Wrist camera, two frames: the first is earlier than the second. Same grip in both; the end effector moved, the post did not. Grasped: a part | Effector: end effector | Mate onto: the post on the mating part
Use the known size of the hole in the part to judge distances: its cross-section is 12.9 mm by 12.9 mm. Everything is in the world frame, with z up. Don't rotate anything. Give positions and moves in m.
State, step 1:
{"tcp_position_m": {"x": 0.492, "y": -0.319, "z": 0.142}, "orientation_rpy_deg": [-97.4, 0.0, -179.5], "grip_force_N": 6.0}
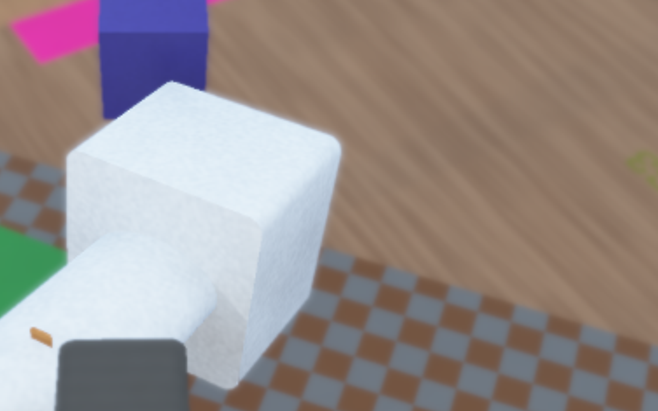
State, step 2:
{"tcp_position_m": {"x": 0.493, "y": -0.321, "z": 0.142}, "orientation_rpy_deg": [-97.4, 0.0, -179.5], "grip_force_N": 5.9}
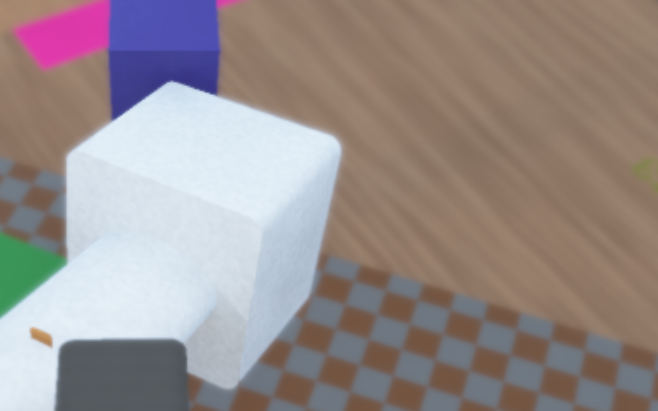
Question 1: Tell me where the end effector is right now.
{"x": 0.493, "y": -0.321, "z": 0.142}
